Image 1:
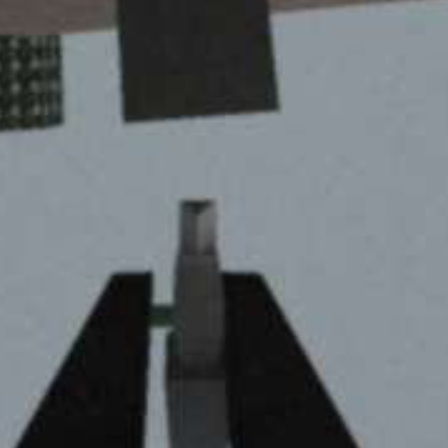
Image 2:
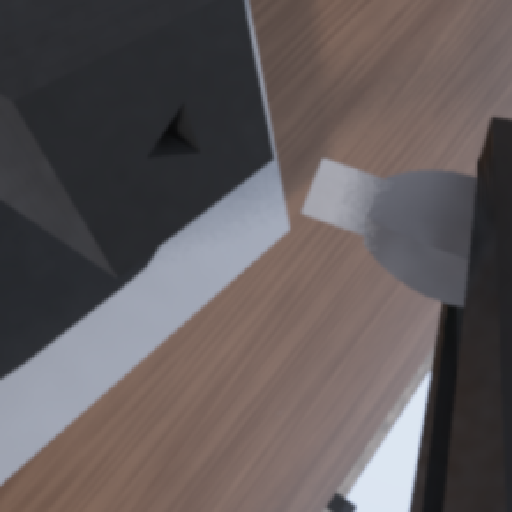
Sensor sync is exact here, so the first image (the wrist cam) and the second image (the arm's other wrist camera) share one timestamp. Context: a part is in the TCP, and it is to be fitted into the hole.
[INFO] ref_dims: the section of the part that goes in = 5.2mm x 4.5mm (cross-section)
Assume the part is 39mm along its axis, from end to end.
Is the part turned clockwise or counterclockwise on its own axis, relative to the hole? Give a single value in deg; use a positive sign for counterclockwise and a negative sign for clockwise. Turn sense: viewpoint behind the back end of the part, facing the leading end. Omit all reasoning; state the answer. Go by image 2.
0

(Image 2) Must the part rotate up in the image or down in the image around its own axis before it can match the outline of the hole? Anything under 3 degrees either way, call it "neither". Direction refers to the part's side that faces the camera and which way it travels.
neither

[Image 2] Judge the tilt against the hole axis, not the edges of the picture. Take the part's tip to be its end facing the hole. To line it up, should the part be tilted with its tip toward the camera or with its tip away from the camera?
Tilt it 13° with its tip away from the camera.

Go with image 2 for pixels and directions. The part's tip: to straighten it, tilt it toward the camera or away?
Away, by 13°.

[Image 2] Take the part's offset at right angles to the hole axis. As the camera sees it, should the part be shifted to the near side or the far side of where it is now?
the near side

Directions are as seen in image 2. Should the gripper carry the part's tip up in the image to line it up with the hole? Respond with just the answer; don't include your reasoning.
No
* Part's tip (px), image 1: [197, 205]
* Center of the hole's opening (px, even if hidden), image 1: [200, 112]
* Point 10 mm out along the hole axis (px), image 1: [206, 190]
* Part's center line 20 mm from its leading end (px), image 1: [197, 347]
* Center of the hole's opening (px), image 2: [177, 137]
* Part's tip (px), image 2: [315, 189]
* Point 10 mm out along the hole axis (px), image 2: [265, 187]
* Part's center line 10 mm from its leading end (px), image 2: [423, 227]
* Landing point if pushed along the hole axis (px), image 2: [210, 131]
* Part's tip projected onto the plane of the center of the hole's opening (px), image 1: [190, 111]

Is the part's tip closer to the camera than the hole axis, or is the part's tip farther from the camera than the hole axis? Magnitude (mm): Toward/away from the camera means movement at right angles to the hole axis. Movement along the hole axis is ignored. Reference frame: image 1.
3.3 mm farther

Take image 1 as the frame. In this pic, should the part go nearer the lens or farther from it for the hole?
Nearer
